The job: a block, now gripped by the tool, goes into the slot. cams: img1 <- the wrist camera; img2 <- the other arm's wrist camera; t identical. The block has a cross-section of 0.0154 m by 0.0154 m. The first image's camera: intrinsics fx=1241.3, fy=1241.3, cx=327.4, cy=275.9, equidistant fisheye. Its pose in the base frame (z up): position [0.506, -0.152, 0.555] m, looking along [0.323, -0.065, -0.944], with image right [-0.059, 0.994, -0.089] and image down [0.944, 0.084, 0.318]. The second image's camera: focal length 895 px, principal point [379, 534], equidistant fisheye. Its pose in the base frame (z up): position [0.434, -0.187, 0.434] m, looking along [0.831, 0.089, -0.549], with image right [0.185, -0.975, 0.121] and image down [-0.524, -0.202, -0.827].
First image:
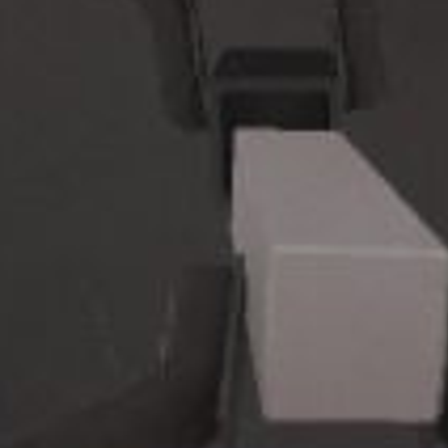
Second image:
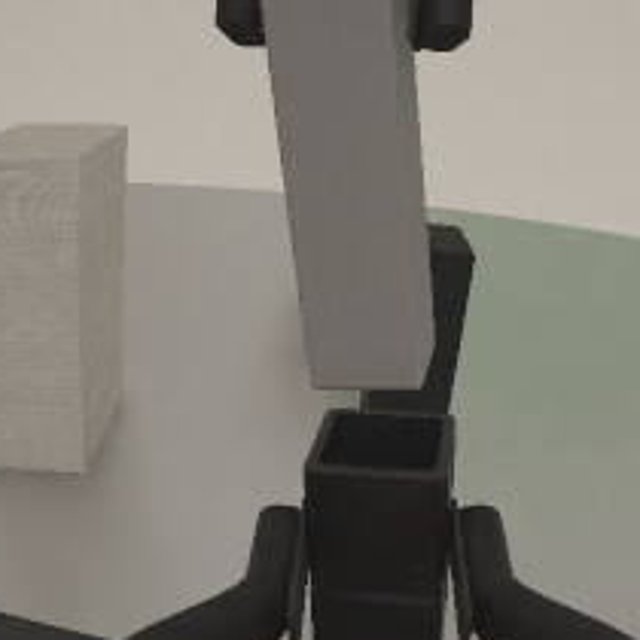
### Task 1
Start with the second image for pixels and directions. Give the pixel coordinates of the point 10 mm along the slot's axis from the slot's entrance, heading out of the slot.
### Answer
[383, 375]

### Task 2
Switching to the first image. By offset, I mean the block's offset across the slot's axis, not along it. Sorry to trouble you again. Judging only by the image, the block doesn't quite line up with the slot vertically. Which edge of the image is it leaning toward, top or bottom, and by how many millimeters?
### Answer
Bottom, 4 mm

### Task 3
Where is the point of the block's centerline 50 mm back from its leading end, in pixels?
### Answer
[324, 265]

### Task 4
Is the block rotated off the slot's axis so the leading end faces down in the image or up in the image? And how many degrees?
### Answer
down, 4°

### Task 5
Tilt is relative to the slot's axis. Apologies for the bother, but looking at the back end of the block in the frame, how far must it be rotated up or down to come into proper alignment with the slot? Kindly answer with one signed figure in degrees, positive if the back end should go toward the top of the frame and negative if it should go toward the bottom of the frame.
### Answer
-4°

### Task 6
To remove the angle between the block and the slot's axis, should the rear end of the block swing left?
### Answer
yes

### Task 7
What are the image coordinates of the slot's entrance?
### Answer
[275, 144]

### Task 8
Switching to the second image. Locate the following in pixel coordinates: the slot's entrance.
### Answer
[383, 439]

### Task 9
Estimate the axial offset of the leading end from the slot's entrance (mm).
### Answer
10 mm

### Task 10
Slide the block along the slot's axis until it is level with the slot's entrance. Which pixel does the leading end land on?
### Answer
[375, 427]

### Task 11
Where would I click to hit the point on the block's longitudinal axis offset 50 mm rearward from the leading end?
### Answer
[339, 10]

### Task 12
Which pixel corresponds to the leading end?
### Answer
[375, 367]

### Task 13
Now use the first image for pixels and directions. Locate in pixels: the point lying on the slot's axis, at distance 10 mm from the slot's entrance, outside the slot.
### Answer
[275, 158]

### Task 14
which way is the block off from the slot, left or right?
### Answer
right

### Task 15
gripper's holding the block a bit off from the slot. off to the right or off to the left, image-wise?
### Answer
to the right

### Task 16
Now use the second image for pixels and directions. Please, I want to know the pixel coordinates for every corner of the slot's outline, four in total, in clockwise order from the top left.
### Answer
[337, 412], [443, 418], [435, 470], [316, 463]

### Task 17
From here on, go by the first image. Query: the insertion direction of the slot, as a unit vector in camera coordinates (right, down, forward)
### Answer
[-0.03, -0.31, 0.95]

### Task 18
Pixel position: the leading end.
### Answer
[286, 183]

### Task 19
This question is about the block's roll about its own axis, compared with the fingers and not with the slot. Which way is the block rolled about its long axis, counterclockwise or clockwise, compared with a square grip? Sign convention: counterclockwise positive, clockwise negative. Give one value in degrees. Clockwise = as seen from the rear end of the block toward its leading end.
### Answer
-3

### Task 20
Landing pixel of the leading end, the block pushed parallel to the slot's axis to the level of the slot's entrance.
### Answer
[286, 168]

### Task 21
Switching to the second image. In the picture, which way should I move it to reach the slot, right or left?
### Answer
right

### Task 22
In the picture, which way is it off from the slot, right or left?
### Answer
left

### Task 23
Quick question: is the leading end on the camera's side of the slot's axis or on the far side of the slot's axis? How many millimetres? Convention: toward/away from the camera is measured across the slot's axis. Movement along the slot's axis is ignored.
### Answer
far side, 4 mm

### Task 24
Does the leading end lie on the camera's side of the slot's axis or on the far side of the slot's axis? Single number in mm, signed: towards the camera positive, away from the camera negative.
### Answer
-4
